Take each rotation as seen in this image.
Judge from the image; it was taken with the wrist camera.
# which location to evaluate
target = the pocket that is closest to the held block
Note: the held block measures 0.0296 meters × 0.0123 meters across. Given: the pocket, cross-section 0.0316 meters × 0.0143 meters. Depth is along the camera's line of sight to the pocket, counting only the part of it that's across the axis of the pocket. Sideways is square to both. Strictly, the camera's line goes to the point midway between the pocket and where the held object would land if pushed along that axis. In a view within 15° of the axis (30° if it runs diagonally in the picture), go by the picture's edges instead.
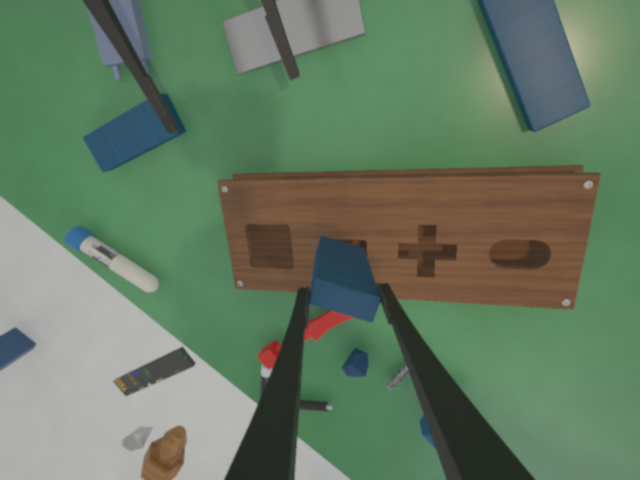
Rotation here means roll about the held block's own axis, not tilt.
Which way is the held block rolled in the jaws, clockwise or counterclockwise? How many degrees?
clockwise, 21 degrees
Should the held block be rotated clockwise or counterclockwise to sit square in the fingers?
counterclockwise
